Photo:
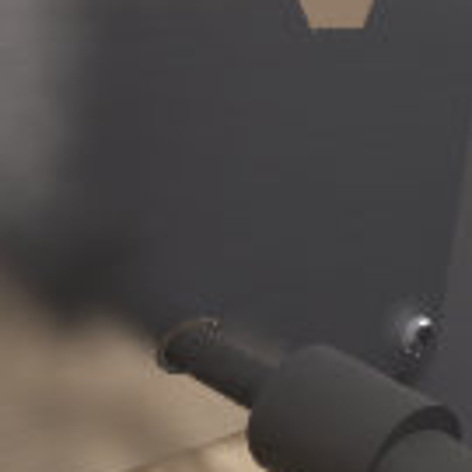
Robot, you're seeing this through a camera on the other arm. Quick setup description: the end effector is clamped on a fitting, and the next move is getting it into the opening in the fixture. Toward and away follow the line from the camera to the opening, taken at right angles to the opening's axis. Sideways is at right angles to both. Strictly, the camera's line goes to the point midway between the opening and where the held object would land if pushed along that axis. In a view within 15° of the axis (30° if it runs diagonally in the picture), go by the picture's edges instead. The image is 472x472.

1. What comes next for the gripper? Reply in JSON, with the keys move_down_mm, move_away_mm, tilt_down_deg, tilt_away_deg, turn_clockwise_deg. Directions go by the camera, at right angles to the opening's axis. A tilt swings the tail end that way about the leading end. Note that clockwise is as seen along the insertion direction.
{"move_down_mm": 0.0, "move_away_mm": 0.0, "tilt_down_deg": 0, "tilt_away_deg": 0, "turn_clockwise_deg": -8}
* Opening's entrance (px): (188, 345)
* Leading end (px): (189, 346)
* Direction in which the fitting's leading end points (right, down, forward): [-0.74, -0.22, 0.64]
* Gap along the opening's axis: 0.2 mm
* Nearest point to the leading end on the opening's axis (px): (189, 346)
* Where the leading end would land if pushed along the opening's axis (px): (188, 345)
